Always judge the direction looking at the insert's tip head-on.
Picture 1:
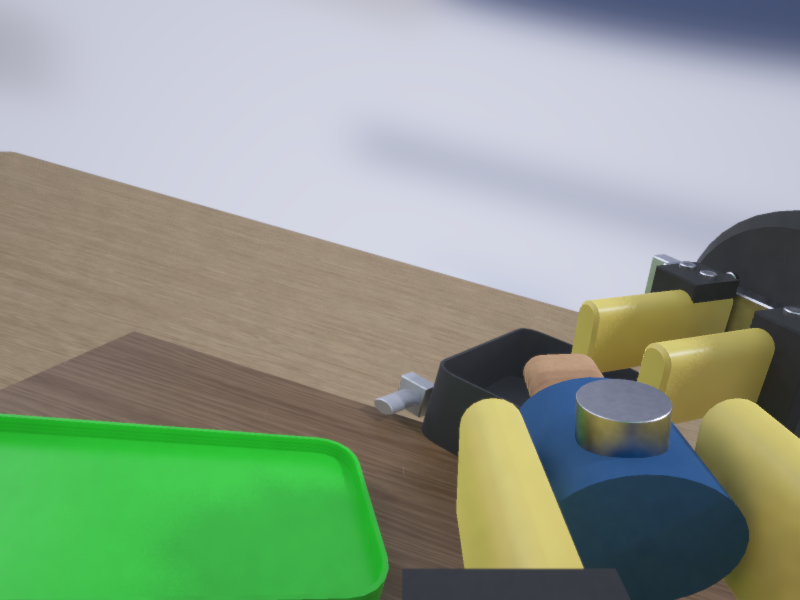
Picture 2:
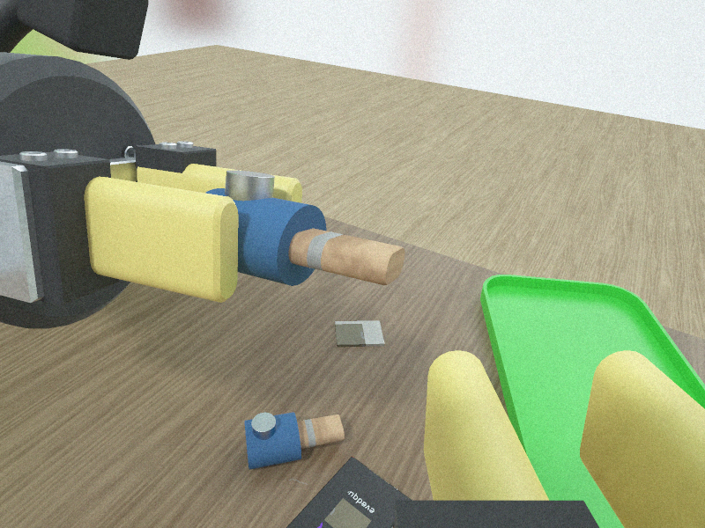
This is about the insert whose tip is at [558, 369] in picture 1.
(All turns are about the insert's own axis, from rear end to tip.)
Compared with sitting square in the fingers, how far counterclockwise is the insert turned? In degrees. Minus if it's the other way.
-5
